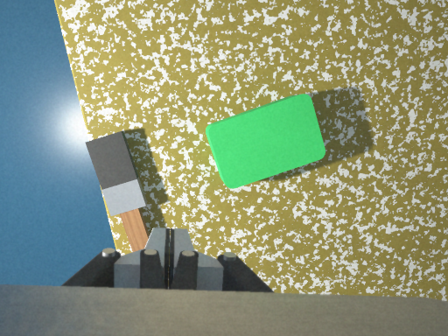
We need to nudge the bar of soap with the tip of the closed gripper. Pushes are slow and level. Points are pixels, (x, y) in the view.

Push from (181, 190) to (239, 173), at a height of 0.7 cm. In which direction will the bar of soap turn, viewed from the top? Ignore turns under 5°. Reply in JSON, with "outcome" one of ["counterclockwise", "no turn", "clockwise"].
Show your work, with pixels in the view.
In the view, it goes mostly right.
The center of mass is at (263, 141).
The push's line passes below the center of mass.
Pushing right, below the center of mass, turns it counterclockwise.
Answer: {"outcome": "counterclockwise"}
